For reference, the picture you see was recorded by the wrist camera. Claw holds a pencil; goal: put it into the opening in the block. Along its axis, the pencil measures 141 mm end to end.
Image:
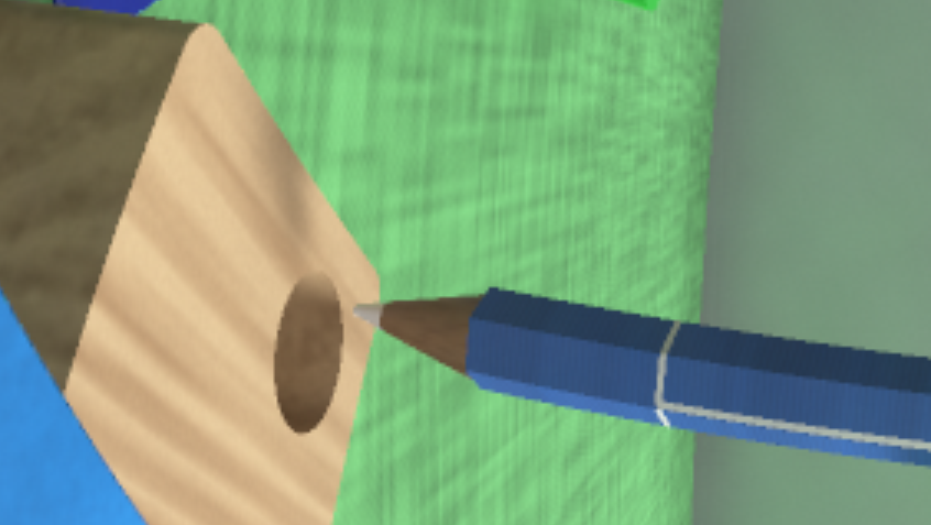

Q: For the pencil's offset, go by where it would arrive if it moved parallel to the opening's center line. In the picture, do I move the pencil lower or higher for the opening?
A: Move it lower in the picture.
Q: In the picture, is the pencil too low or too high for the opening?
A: It's too high in the picture.
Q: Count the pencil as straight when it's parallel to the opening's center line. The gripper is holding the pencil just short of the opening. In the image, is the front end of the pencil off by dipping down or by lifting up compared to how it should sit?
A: up
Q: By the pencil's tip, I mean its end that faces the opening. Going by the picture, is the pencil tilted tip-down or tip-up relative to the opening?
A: tip-up
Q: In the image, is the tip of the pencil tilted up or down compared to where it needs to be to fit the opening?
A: up
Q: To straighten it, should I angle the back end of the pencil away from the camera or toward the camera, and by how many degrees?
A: Away from the camera, 4.6 degrees
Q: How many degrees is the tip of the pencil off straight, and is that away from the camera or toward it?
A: 4.6°, away from the camera
